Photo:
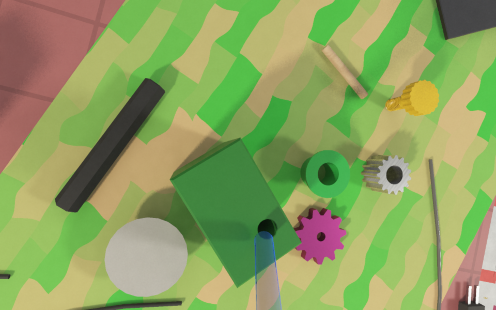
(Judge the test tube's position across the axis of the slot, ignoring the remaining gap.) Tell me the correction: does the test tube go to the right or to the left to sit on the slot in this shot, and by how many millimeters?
To the right, 3.4 millimeters
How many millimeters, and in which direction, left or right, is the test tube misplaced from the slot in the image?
3.4 mm, left
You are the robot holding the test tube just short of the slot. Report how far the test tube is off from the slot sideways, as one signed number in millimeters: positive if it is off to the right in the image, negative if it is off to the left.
-3.4 mm
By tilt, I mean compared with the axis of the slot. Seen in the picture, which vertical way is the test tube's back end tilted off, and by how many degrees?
Down, 18.1°
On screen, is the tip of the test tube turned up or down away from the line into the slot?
up
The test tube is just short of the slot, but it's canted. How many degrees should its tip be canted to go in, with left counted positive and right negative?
+11.9°
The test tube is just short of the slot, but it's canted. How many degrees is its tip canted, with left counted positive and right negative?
-11.9°
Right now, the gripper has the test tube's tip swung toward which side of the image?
Right
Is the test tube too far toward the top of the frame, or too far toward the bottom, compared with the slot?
Too far toward the bottom
